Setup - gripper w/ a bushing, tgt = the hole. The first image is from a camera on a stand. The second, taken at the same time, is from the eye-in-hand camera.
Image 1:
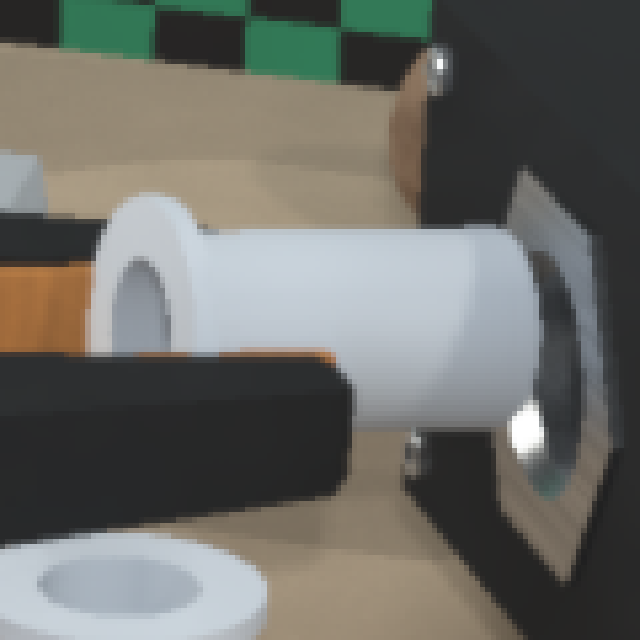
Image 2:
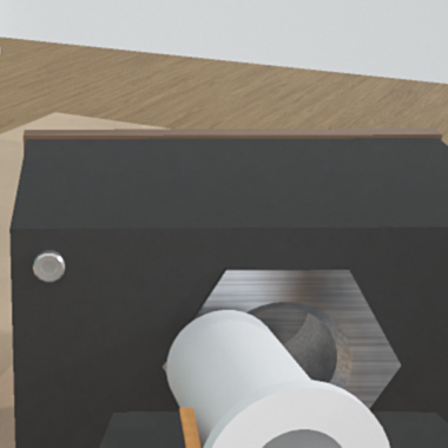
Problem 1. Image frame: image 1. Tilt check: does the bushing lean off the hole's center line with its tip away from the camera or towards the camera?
away
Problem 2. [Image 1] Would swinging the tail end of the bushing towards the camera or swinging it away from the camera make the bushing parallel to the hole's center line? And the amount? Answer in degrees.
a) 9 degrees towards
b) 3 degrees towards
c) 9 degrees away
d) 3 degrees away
c
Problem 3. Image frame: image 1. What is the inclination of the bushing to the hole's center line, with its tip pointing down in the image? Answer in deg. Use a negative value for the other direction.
2
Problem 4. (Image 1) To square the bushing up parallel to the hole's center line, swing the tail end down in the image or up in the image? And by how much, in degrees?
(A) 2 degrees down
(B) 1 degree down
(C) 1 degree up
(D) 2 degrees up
A
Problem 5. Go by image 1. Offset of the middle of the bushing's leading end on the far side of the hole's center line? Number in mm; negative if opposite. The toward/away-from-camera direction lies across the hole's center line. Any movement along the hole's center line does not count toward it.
8
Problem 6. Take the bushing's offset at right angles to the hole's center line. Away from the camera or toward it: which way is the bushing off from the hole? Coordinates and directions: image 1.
away
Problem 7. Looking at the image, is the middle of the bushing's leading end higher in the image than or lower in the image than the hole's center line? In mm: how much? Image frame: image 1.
higher, 4 mm
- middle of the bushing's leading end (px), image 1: [495, 327]
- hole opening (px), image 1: [543, 374]
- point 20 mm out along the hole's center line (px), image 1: [309, 387]
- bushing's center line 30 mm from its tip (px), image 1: [164, 334]
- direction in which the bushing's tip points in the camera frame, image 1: [0.89, 0.02, 0.46]
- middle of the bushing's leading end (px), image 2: [223, 364]
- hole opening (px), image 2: [282, 366]
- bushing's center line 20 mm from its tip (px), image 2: [265, 429]
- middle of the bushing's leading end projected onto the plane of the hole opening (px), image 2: [221, 359]
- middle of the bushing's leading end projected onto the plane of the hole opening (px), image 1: [511, 326]
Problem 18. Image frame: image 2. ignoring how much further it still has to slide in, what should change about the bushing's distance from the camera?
make it farther
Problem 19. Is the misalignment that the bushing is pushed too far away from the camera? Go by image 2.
No
